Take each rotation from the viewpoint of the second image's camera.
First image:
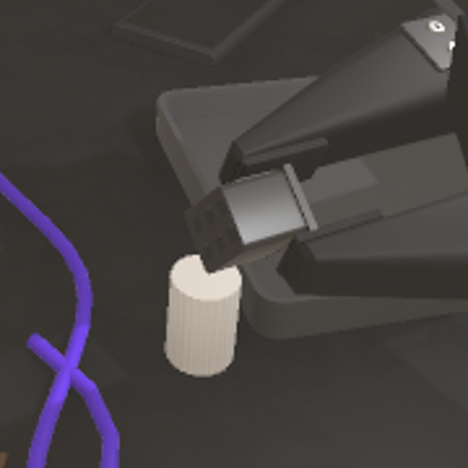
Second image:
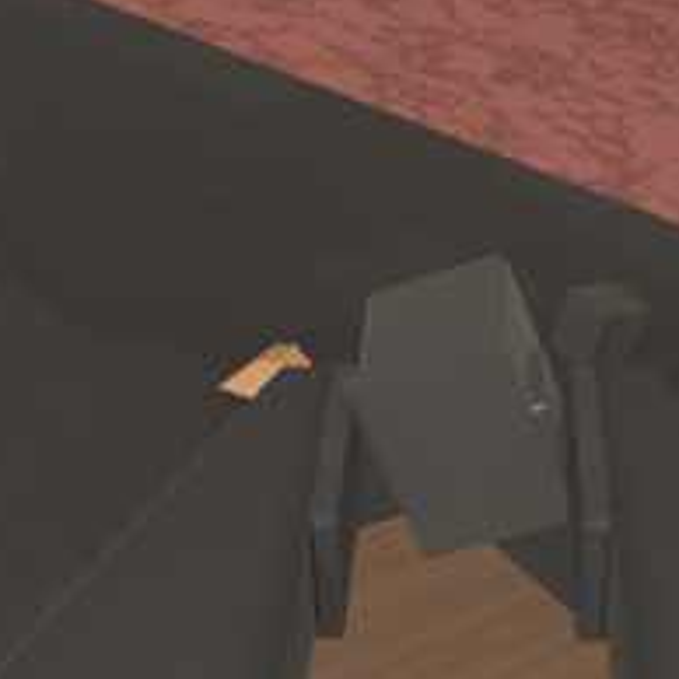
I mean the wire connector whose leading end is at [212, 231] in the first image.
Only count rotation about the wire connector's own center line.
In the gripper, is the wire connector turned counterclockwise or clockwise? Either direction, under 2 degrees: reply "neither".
Counterclockwise
